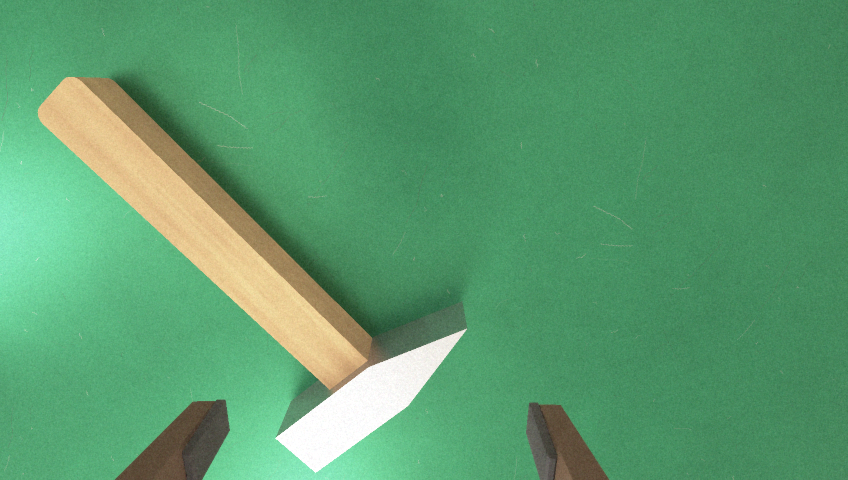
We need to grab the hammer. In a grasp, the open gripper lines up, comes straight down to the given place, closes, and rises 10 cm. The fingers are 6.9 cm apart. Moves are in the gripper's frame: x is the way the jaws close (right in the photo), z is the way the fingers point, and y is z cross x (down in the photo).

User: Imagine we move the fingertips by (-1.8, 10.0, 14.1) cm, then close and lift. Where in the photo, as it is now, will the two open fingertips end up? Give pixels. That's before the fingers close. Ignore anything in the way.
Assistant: (313, 395) and (430, 397)

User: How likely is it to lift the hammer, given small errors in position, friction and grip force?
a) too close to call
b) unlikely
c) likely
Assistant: b

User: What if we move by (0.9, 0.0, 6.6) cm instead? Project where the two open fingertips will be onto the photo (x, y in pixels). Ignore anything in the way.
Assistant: (325, 293) and (514, 296)

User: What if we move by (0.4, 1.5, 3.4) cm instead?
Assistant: (292, 381) and (512, 383)

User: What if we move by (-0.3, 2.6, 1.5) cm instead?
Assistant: (249, 456) and (497, 458)

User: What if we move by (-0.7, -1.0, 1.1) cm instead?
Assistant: (215, 352) and (494, 355)

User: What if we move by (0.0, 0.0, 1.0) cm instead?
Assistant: (244, 387) and (518, 390)
